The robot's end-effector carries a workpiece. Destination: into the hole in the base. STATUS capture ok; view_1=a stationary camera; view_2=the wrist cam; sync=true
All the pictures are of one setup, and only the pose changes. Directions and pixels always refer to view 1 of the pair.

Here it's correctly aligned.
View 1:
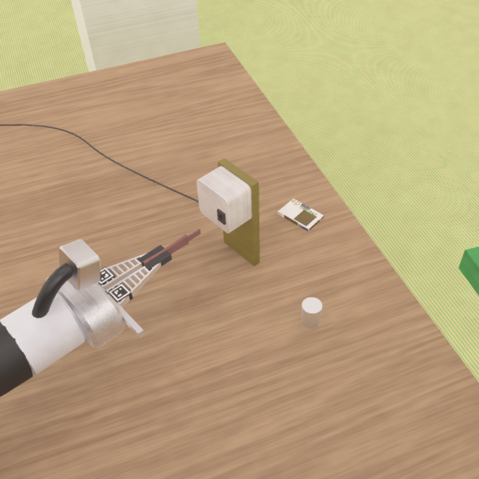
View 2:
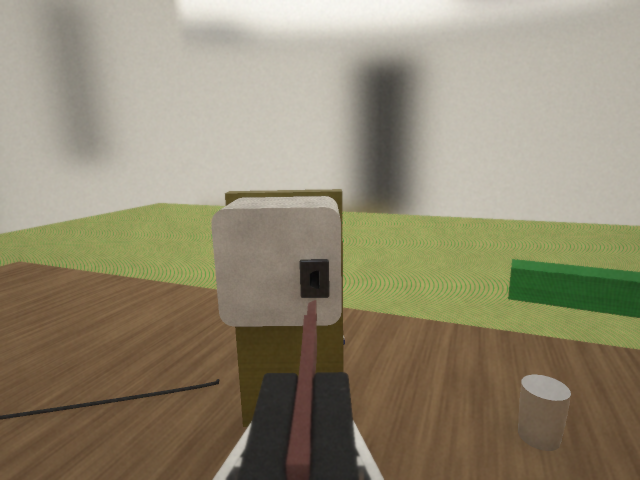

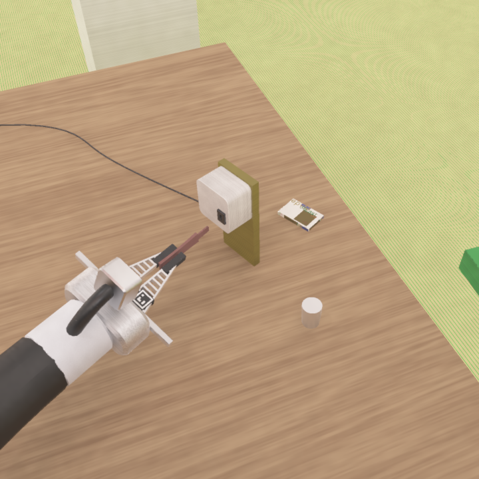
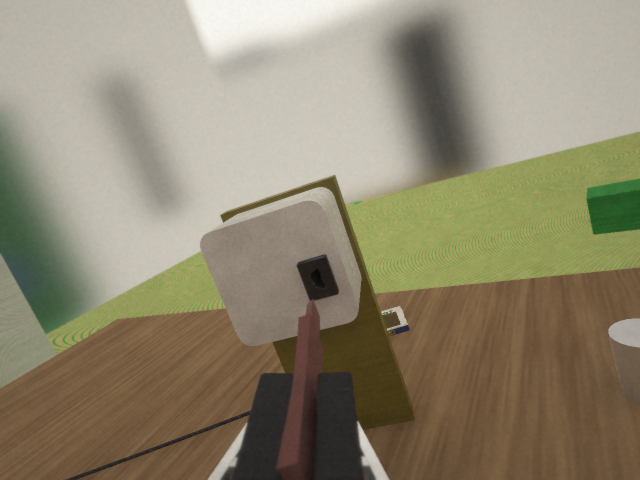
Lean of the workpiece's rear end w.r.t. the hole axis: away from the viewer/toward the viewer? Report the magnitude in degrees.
5° toward

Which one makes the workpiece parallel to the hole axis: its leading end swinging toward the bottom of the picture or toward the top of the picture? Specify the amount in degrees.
6° down

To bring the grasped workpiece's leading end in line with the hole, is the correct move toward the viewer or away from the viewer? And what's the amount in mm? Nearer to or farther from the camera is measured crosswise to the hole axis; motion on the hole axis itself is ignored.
3.0 mm toward
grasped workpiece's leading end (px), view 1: (207, 227)
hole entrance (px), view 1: (220, 217)

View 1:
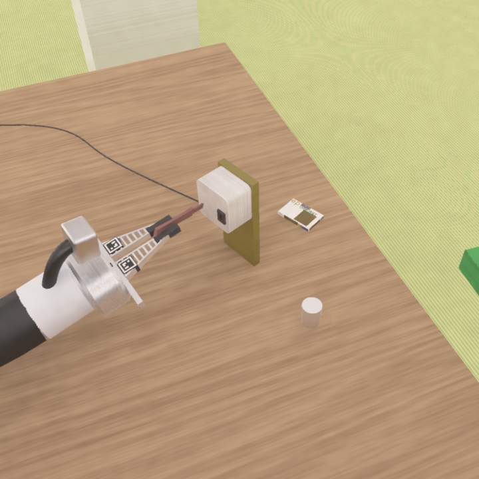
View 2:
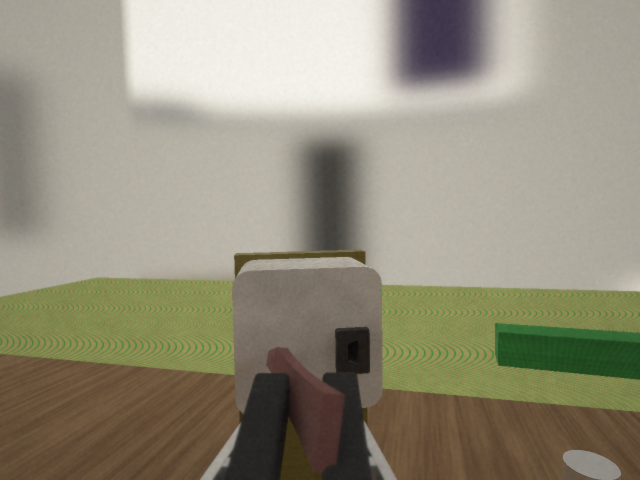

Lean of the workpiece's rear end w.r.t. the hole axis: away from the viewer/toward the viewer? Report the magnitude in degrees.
13° toward

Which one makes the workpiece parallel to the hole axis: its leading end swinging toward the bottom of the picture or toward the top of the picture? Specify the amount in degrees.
1° up

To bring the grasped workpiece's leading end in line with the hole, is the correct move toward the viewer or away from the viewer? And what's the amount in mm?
18.4 mm toward
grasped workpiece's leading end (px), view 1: (202, 205)
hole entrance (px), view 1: (220, 217)

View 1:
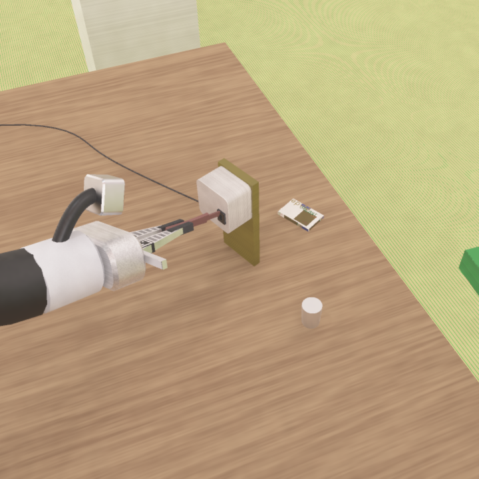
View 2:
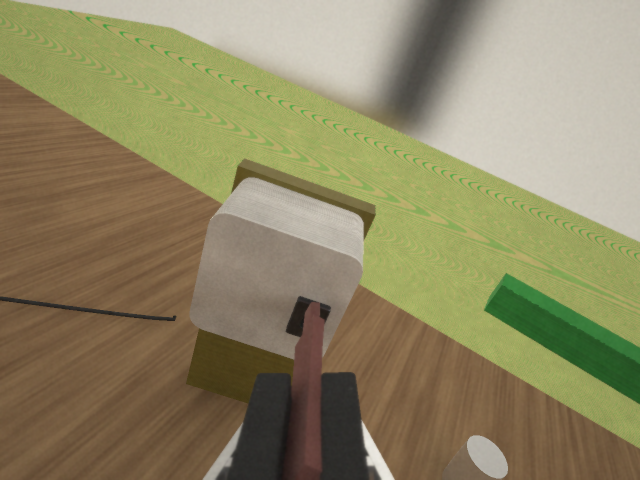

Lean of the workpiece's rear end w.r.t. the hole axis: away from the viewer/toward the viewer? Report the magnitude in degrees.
12° toward

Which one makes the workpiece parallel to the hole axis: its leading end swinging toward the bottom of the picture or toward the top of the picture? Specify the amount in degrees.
10° up

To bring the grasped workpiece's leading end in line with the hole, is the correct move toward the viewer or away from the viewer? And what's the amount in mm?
5.3 mm away
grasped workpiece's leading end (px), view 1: (218, 213)
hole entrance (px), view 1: (220, 217)

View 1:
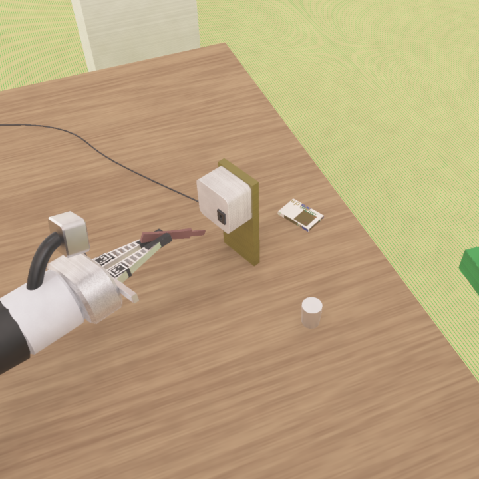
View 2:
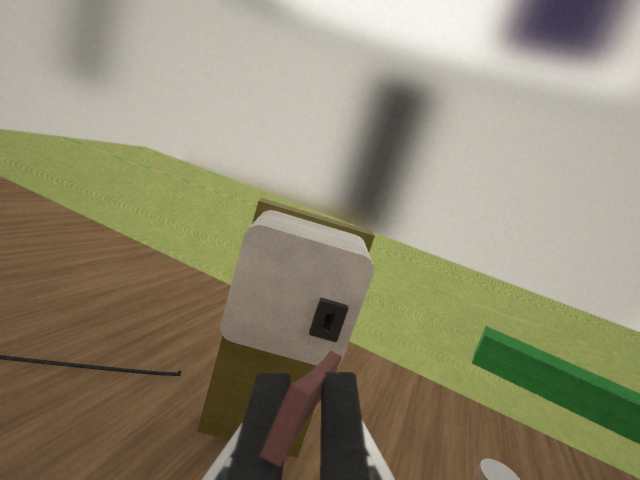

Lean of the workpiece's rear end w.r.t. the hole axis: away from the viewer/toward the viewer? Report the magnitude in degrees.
8° toward

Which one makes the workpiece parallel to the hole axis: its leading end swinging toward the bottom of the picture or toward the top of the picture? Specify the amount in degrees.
24° up
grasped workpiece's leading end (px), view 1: (204, 231)
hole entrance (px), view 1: (220, 217)
